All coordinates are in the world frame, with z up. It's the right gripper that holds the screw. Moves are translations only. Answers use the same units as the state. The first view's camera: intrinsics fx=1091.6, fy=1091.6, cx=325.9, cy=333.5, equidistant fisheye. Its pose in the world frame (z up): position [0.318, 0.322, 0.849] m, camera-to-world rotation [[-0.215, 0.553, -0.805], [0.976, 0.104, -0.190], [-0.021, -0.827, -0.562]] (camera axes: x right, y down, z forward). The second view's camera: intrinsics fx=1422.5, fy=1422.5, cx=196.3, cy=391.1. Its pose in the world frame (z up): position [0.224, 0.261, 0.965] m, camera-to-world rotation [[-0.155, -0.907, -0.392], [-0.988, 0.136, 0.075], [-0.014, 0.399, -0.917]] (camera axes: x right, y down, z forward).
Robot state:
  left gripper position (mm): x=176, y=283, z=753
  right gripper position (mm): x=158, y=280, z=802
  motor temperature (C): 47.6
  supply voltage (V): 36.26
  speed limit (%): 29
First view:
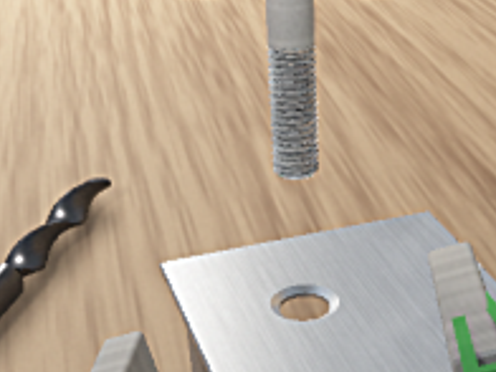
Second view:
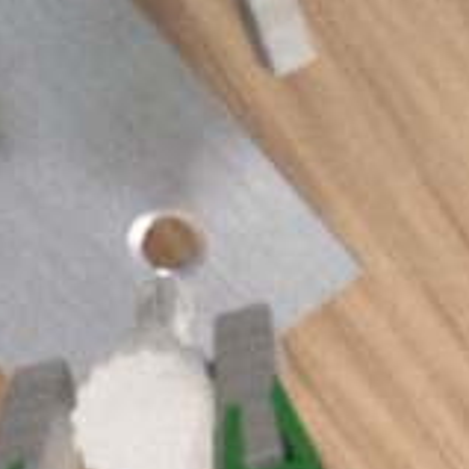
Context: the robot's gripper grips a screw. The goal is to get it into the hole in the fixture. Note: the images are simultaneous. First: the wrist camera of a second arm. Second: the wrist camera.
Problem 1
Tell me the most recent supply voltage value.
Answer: 36.26 V
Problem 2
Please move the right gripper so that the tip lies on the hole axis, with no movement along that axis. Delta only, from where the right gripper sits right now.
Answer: x=0, y=0, z=0
